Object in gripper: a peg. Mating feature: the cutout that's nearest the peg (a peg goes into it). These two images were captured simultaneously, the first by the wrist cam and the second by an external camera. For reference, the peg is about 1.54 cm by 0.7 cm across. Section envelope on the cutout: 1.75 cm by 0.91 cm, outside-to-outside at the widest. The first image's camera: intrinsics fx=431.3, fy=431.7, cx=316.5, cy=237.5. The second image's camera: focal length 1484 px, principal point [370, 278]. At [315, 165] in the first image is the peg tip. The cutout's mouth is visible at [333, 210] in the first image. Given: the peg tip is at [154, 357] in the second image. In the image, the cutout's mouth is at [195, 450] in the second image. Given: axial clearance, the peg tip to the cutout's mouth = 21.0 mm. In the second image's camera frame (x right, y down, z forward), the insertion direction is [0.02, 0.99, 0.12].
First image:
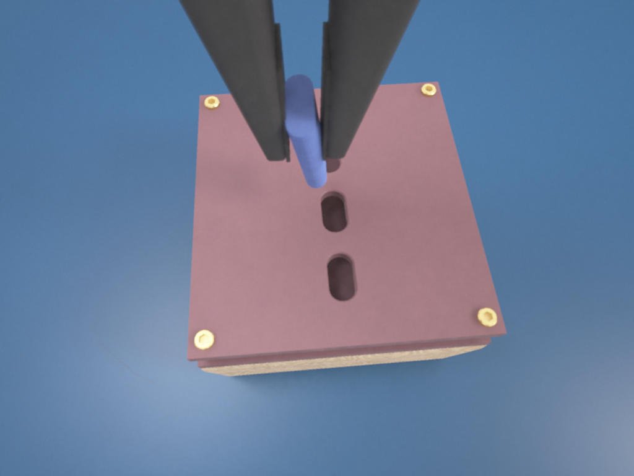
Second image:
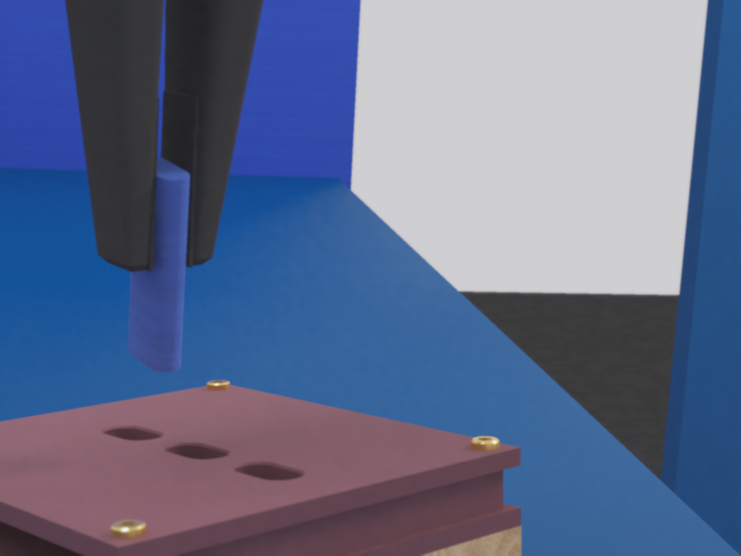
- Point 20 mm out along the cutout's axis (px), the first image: [336, 180]
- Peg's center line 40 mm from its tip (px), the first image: [301, 113]
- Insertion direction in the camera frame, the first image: [0.00, 0.44, 0.90]
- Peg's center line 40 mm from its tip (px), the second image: [161, 187]
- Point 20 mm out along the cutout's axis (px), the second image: [192, 361]
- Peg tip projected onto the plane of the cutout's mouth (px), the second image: [157, 451]
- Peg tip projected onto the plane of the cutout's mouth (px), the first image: [315, 198]

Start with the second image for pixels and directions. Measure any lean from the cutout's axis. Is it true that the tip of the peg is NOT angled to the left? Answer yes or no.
no

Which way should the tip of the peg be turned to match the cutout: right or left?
Right

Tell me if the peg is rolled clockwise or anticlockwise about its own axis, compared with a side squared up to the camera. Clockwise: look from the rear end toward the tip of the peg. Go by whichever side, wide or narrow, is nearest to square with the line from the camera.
Anticlockwise

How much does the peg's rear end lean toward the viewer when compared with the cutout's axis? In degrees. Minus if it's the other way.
17

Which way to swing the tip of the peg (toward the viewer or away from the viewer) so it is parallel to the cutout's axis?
Toward

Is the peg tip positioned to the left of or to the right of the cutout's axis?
Left

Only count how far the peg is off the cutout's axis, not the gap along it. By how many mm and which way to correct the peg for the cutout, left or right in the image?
8.4 mm right

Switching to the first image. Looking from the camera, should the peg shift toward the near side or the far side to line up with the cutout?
Near side
